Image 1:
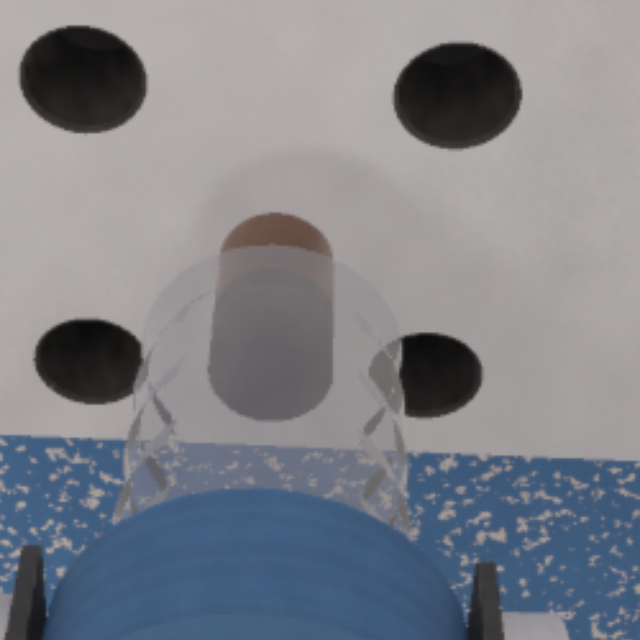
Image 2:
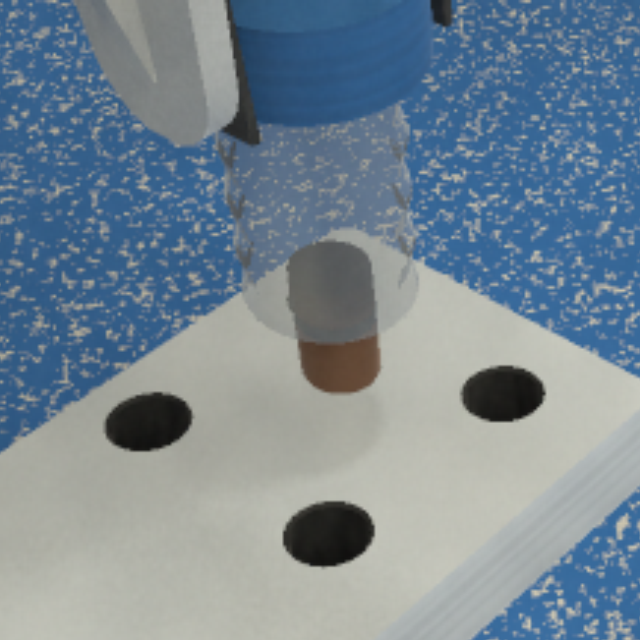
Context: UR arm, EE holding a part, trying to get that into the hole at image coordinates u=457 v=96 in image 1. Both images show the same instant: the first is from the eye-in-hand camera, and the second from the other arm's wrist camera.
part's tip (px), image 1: (276, 258)
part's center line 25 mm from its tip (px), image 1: (268, 408)
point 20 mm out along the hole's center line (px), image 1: (470, 207)
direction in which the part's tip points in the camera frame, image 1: [0.03, -0.50, 0.87]
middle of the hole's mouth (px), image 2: (328, 533)
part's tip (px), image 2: (341, 368)
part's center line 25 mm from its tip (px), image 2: (325, 237)
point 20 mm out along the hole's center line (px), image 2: (306, 436)
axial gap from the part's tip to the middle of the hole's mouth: 13.1 mm
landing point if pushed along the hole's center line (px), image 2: (354, 431)
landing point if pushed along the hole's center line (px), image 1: (278, 185)
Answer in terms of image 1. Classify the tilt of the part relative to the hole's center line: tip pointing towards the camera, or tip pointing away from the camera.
away
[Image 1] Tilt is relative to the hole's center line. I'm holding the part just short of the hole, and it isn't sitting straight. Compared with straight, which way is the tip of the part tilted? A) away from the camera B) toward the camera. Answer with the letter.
A
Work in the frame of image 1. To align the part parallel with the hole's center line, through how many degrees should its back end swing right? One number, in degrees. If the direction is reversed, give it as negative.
0
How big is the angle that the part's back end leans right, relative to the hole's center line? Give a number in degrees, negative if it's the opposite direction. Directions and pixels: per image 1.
0
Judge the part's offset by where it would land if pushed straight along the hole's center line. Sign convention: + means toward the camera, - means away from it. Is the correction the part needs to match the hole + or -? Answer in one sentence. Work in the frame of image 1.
The correction is +.
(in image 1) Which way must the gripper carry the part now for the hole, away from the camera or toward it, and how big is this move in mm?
Toward the camera, 10.9 mm.
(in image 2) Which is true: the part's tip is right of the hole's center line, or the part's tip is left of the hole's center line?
right
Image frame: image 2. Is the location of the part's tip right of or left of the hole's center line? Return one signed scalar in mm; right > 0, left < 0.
7.2
